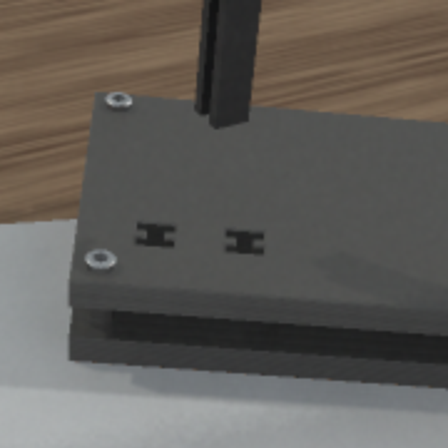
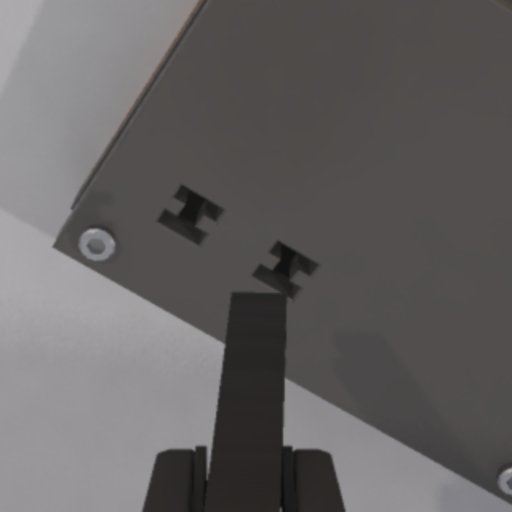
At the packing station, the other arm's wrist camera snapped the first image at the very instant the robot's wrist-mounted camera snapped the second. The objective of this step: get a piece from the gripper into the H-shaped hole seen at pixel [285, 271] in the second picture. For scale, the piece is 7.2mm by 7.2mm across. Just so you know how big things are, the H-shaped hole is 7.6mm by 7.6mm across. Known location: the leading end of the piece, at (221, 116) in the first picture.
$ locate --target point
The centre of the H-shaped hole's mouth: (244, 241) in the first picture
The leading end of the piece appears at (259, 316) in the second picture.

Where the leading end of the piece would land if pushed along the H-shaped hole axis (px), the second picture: (265, 228)
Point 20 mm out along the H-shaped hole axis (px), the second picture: (282, 352)

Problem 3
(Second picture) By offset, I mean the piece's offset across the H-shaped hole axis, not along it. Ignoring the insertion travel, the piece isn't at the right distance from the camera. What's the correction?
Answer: Move it farther from the camera.

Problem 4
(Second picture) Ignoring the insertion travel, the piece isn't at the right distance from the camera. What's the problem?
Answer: It's too close to the camera.

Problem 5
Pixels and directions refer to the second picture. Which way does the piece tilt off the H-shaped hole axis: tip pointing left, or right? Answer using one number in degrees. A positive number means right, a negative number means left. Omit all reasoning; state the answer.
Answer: 0

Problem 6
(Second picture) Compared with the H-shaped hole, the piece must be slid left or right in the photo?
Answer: Right
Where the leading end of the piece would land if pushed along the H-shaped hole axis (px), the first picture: (211, 224)

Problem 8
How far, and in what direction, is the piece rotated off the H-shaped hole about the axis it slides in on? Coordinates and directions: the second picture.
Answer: 32 degrees counterclockwise

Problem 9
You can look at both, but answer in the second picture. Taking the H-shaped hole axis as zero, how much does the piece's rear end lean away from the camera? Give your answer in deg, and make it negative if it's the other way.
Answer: 0
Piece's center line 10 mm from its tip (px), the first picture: (226, 63)
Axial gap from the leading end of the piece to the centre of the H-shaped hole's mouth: 0.0226 m
